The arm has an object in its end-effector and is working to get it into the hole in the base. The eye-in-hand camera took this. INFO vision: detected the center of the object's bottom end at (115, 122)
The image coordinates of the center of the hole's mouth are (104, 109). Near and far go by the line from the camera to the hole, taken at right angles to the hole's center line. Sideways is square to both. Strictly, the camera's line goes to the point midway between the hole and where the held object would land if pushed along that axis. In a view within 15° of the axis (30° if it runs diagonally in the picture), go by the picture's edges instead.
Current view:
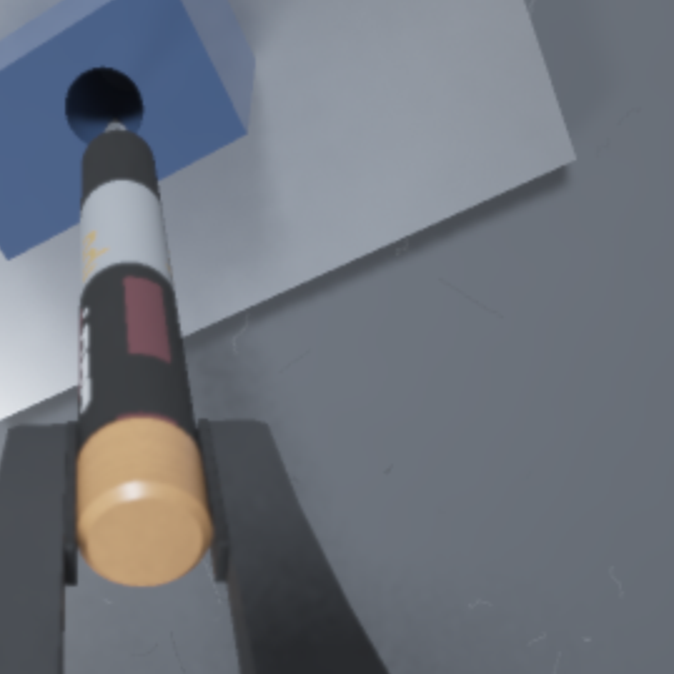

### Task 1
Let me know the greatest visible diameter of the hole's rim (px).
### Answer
83 px
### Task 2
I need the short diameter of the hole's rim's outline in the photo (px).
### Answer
78 px
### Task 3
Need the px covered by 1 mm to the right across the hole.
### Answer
5.3
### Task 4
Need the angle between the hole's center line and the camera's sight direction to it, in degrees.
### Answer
19 degrees
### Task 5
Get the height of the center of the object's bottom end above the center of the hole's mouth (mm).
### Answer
1.4 mm
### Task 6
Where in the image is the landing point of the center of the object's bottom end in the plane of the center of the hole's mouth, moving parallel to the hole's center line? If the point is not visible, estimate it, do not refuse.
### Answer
(115, 120)
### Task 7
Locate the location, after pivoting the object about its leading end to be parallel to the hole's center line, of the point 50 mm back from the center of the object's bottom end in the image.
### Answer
(70, 225)
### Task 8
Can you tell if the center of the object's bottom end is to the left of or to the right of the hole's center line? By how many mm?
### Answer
right, 3.0 mm
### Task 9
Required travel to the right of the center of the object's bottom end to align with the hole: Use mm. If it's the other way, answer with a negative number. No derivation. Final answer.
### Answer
-3.0
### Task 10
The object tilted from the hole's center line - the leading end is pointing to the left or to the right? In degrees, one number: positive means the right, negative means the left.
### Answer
-8
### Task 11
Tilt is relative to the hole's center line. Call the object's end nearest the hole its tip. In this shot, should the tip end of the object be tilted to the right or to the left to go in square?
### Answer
It should be tilted to the right.
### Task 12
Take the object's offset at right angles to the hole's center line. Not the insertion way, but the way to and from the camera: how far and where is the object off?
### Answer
0.9 mm too far from the camera
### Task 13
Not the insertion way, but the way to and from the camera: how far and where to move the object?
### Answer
0.9 mm closer to the camera
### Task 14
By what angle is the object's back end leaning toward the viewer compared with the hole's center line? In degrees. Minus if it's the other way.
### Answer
4
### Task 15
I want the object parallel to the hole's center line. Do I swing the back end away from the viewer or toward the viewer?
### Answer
away
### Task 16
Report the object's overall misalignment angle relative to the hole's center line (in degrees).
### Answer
9 degrees
